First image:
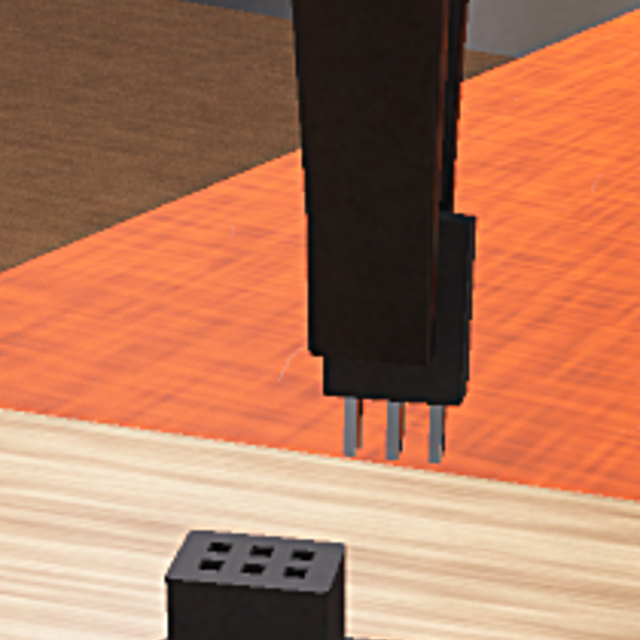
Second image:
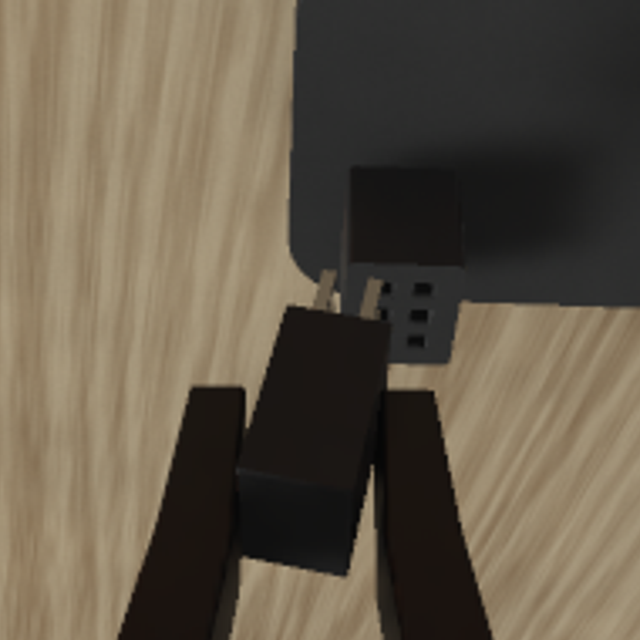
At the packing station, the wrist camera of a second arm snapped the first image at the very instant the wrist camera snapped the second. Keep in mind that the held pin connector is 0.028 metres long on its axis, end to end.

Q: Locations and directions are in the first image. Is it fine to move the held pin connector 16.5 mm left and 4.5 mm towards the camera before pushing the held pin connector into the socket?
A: Not yet. Tilt the held pin connector's tail end 11 deg towards the camera, pivoting on its tip. Then make that move, and push it straight in.
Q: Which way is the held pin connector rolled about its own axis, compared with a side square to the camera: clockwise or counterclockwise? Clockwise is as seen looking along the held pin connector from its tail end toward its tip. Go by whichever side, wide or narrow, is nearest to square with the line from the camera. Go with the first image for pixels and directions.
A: Clockwise
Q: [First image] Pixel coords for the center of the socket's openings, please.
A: [257, 560]
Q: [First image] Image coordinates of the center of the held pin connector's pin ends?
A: [394, 455]
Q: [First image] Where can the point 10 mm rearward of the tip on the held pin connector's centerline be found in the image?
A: [397, 371]
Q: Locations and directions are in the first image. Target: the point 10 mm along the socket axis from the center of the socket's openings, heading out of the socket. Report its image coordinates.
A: [255, 483]
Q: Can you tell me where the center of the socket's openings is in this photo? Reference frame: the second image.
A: [400, 316]
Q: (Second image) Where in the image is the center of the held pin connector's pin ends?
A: [351, 309]
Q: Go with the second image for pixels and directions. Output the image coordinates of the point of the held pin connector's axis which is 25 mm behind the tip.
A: [300, 499]
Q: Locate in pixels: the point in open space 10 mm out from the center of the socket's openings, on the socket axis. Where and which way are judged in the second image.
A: [402, 380]
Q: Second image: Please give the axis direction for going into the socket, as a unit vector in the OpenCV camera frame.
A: [0.00, -0.73, 0.68]
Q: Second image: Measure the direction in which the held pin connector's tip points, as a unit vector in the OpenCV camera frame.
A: [0.20, -0.71, 0.67]
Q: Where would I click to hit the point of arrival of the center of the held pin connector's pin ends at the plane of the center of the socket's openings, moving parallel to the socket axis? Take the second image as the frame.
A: [351, 229]
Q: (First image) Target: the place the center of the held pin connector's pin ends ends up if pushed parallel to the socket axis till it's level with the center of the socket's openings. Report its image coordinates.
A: [393, 547]
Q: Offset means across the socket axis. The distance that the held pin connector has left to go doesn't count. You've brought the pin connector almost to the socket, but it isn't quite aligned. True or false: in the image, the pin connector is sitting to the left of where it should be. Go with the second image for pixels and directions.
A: True
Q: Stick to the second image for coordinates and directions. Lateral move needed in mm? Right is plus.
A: 5.8 mm
